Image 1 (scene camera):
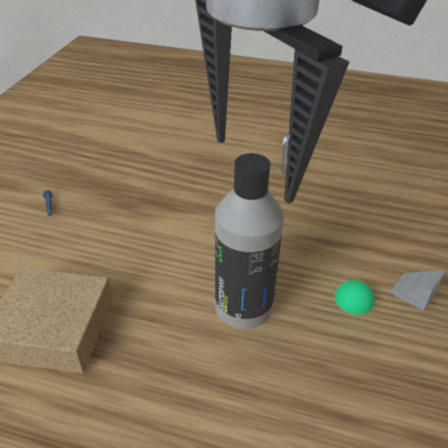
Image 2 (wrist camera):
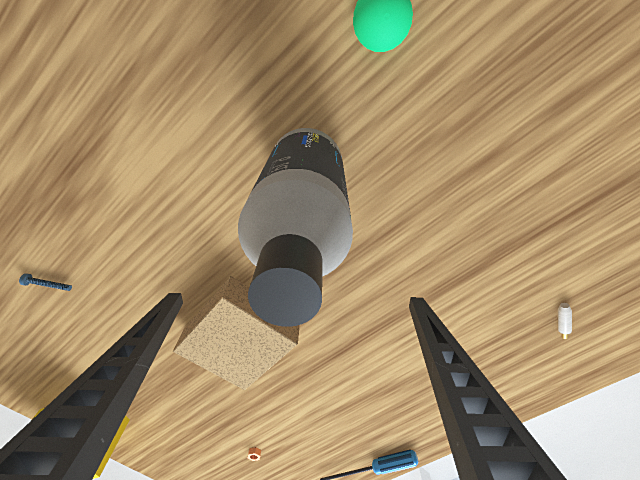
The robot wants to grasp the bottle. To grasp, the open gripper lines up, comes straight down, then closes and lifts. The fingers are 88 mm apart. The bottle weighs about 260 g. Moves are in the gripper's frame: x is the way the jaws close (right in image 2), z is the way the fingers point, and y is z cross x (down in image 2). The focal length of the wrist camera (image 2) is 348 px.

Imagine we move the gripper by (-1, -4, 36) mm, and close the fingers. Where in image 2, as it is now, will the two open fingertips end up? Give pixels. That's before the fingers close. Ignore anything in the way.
(205, 244) and (392, 247)

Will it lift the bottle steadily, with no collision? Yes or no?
Yes

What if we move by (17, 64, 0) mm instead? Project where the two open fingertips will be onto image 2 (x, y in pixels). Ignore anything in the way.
(242, 405) and (427, 409)

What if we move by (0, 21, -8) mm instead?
(184, 353) and (406, 357)

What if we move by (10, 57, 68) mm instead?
(251, 302) and (389, 304)

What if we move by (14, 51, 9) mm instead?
(237, 371) and (421, 375)
